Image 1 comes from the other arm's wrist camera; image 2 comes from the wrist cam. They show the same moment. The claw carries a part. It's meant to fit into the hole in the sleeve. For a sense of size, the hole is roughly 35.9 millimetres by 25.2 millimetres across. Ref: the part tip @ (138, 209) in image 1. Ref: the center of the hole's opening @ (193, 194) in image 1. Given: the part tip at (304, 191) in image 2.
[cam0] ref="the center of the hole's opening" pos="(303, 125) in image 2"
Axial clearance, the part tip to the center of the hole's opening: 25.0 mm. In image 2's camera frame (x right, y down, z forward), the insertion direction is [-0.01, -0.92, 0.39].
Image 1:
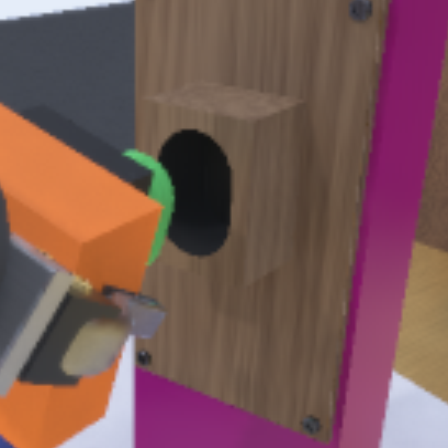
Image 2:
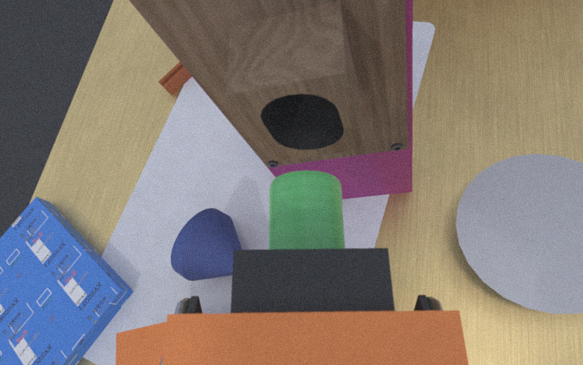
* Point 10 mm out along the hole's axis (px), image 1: (171, 204)
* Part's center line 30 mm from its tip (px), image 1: (58, 245)
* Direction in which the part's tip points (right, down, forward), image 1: [0.64, -0.39, 0.66]
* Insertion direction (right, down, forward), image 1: [0.64, -0.39, 0.66]
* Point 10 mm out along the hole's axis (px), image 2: (304, 152)
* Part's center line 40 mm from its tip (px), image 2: (308, 332)
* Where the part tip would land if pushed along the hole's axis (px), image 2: (302, 120)
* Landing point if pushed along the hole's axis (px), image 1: (194, 183)
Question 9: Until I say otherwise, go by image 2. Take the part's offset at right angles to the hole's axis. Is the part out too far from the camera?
No
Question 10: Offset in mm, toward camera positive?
3.3 mm
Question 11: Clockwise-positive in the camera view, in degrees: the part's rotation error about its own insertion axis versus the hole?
16°
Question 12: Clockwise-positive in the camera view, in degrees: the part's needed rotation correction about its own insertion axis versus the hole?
-16°
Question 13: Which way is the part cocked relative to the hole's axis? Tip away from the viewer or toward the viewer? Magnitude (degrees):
0 degrees
